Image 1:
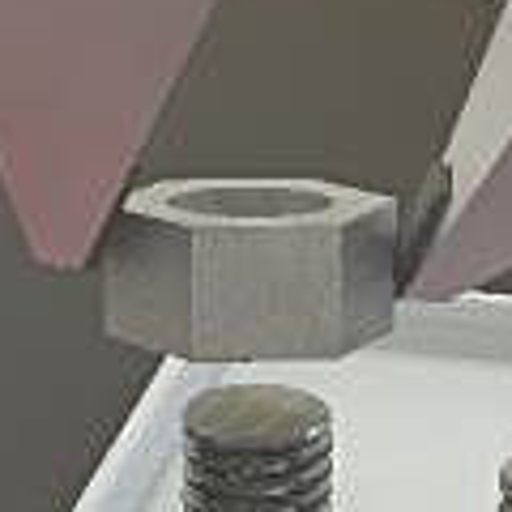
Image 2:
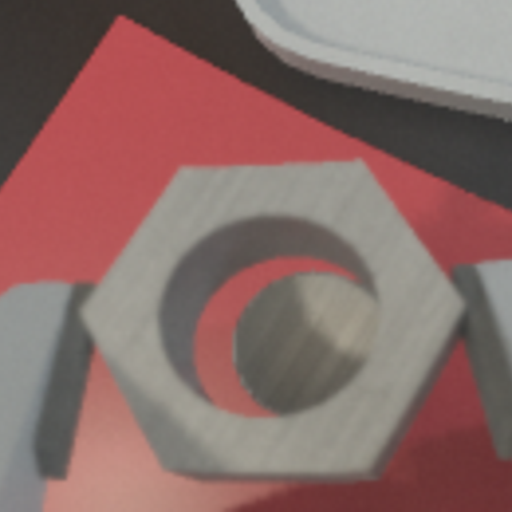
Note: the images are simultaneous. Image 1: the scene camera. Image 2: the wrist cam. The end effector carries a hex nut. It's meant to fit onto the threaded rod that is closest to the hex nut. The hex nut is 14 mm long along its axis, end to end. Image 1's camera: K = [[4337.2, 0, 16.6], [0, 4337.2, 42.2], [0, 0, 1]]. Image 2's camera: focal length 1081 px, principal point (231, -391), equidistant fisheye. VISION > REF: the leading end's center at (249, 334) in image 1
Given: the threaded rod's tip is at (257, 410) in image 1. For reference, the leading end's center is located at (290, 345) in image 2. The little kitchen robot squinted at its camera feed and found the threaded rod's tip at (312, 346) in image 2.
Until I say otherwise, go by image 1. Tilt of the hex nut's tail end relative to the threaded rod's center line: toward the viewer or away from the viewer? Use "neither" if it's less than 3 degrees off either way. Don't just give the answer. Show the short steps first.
If it were straight, the hex nut would be seen about 68° from end-on
It's seen about 78° from end-on
Its tail end leans 78 - 68 = 10° away from the viewer, so its leading end points toward the viewer
=> away
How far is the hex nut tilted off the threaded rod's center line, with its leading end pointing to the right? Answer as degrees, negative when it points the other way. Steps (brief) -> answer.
Leading end at (249, 334)
10 mm back along its center line: (250, 237)
If it were straight, that would be at (251, 241)
The difference has a component of 1.2 px to the left
At about 9.98 px/mm, that's 1.2 / 9.98 = 0.1 mm
Its tail end leans asin(0.1 / 10) = 1° that way, so its leading end points to the right
=> 1
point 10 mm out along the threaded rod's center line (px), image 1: (259, 318)
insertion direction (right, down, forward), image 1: [0.00, 0.95, 0.31]
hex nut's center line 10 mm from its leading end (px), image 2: (274, 323)
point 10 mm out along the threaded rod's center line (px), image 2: (298, 344)
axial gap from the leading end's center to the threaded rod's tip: 8.3 mm
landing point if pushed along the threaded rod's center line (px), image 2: (302, 346)
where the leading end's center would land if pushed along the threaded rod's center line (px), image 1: (248, 410)
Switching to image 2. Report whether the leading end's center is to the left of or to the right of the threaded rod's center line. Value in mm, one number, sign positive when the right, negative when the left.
-0.9
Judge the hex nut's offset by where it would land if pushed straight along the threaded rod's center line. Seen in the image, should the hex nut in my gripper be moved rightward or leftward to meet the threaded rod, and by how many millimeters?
Rightward, 0.9 mm
